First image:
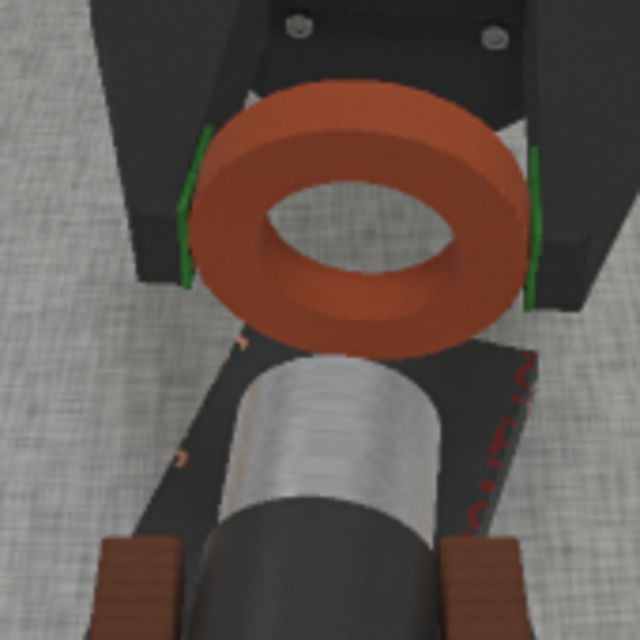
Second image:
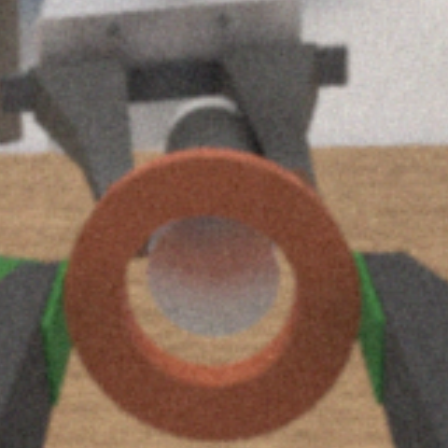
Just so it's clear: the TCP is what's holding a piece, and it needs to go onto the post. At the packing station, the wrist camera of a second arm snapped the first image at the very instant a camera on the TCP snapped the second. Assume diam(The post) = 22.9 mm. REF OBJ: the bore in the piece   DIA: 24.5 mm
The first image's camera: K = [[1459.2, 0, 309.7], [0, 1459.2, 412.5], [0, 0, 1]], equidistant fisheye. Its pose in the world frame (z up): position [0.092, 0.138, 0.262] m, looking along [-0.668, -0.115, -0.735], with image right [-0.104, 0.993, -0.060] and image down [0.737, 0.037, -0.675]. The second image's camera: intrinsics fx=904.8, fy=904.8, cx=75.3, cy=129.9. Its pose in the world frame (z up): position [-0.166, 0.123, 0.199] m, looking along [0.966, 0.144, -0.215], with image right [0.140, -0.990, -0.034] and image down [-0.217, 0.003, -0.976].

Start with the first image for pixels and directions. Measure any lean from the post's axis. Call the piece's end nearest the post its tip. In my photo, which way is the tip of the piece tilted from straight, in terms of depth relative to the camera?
Away from the camera

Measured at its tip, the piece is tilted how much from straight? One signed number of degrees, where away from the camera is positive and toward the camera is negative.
+5.6°

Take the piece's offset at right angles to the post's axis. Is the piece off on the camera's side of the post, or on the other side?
the camera's side

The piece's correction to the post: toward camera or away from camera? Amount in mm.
Away from camera, 6.6 mm.
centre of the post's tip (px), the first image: (338, 426)
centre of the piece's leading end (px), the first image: (357, 254)
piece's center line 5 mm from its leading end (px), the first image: (361, 224)
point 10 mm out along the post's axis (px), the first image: (346, 362)
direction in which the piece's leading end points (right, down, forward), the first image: [-0.11, 0.80, -0.58]
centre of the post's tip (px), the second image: (212, 275)
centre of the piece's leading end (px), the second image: (209, 285)
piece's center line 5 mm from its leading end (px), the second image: (209, 295)
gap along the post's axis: 21.5 mm
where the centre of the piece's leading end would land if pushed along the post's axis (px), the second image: (209, 238)
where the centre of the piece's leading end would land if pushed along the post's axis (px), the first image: (341, 386)
